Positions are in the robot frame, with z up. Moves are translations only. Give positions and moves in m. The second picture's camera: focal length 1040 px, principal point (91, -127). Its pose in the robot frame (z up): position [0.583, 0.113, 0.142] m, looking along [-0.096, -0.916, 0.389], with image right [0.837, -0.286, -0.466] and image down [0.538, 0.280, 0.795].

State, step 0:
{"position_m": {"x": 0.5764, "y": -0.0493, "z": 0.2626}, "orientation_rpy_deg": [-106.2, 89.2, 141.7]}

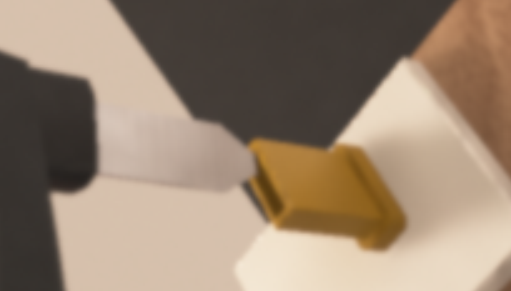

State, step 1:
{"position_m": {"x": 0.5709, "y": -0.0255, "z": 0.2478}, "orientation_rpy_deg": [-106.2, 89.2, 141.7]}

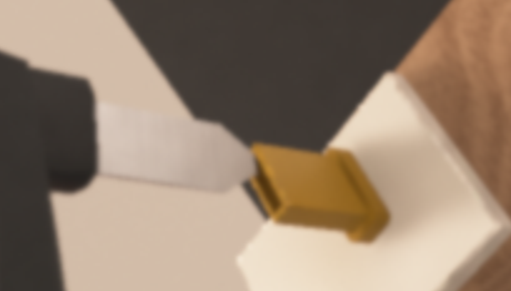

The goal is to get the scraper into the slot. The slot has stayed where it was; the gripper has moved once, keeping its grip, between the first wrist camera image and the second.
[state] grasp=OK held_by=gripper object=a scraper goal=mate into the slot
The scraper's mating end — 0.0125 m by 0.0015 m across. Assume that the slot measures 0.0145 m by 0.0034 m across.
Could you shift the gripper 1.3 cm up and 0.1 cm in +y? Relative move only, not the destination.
{"x": 0.0000, "y": 0.0010, "z": 0.0130}
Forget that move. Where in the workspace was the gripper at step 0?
{"x": 0.5764, "y": -0.0493, "z": 0.2626}
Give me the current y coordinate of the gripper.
-0.0255 m
